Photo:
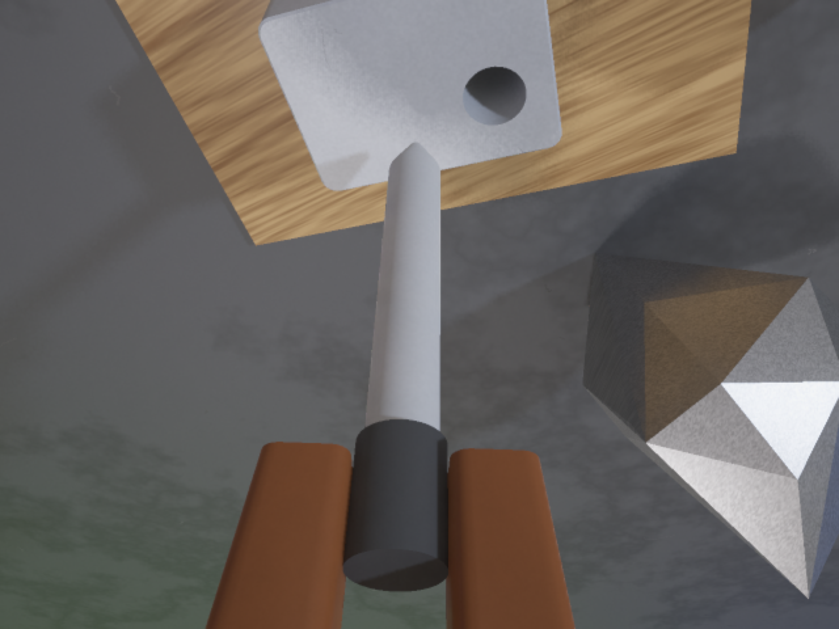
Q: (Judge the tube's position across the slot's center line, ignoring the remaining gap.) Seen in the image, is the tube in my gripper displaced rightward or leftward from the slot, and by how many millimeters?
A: Leftward, 14 mm
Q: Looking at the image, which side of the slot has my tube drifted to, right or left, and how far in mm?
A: Left, 14 mm
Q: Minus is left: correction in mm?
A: 14 mm
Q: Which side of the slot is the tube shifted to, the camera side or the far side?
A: The far side, 4 mm.
